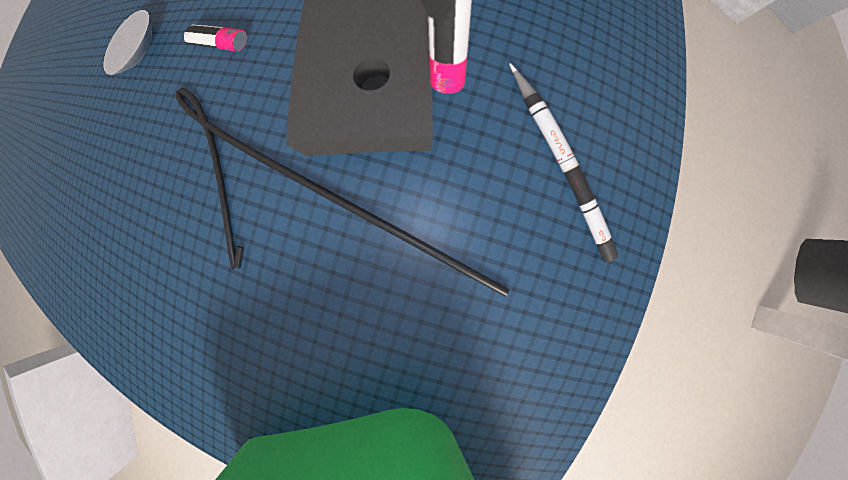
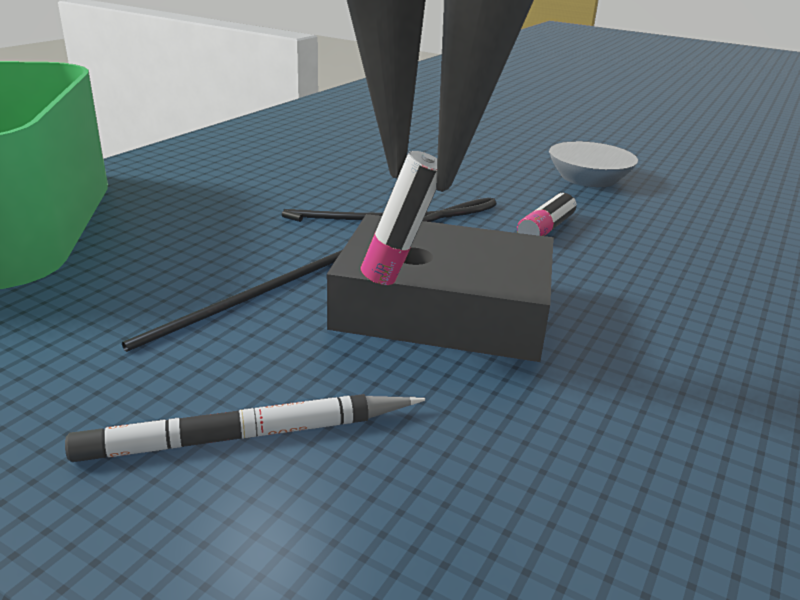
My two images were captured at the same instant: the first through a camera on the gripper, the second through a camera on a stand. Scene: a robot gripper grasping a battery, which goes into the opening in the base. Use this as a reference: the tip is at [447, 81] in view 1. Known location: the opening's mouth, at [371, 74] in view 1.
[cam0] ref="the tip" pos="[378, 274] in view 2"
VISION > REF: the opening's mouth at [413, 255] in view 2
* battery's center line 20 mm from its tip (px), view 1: [448, 45]
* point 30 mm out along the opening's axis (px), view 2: [417, 190]
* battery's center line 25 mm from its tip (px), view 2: [401, 219]
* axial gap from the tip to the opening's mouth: 6.4 mm
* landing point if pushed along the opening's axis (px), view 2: [377, 289]
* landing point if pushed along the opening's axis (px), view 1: [446, 87]
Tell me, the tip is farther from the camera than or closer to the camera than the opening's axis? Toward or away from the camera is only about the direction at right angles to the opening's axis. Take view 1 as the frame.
closer
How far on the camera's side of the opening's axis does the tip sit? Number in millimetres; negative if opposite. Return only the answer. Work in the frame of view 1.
11.4
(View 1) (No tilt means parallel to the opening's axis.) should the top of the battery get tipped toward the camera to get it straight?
yes
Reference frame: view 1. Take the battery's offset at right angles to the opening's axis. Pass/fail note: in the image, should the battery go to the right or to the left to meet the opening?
To the left
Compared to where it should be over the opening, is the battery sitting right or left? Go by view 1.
right
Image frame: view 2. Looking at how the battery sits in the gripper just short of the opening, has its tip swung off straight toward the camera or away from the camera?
Its tip has swung 2° away from the camera.
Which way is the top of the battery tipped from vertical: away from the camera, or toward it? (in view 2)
toward
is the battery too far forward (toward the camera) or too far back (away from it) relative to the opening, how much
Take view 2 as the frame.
too far forward, 31.0 mm
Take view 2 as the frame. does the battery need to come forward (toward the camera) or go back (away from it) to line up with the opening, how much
back, 31.0 mm
